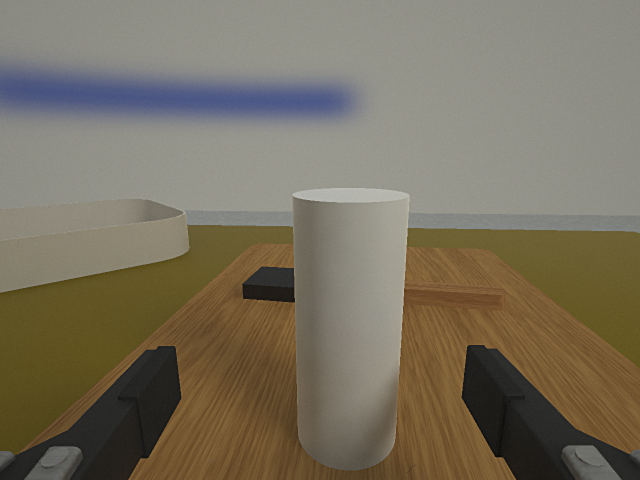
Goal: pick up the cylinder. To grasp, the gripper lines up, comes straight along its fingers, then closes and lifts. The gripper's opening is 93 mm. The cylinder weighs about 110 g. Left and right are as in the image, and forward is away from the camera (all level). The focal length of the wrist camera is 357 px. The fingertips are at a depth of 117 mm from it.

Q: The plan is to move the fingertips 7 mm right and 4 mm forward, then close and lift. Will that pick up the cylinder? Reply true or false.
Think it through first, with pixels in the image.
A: Open fingertips: (204, 366) and (480, 365)
Their height above the table: 41 mm
Way in: clear.
The fingers overlap it by 3 mm from their tips.
They only catch its edge, so the first finger pushes it aside.
Answer: false

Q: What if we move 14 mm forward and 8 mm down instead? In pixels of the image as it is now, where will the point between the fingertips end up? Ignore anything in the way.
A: (321, 368)

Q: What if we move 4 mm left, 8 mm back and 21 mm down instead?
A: (310, 445)
